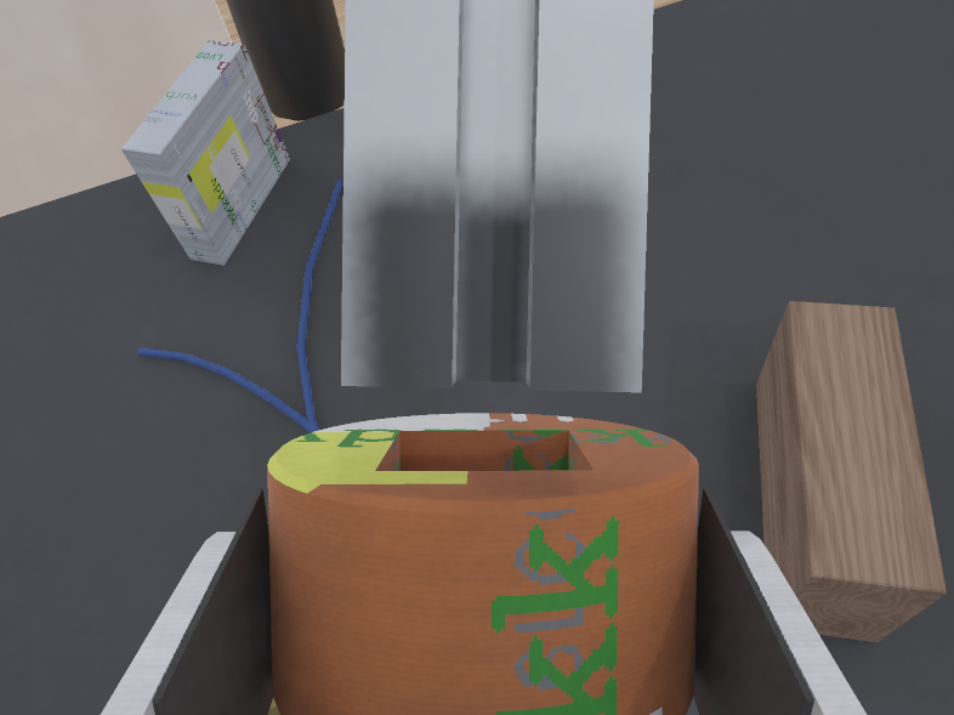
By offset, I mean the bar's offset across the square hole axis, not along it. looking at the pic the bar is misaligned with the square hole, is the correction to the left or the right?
to the left
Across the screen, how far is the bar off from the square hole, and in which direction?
0.6 mm to the right
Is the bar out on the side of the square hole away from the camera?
No
